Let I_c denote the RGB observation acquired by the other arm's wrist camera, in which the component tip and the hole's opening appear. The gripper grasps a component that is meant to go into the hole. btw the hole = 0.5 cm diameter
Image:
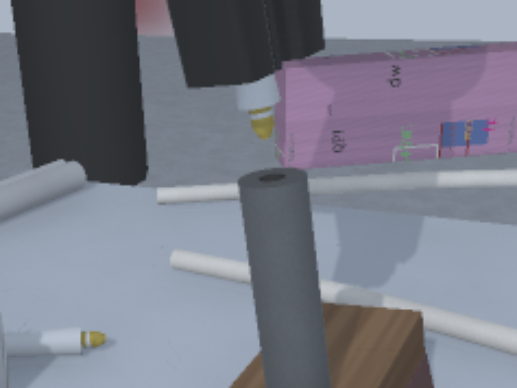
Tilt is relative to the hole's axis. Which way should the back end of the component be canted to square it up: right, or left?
It should be canted right.

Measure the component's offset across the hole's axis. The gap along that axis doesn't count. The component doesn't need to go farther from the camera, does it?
No, it doesn't.

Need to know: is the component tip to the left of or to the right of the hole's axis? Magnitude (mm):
0.3 mm left

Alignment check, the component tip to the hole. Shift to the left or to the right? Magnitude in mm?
0.3 mm right
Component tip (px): [265, 137]
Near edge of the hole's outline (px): [272, 181]
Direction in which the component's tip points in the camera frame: [0.24, 0.93, 0.29]
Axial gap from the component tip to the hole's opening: 7.3 mm
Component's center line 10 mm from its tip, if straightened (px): [259, 86]
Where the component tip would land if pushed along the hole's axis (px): [270, 174]
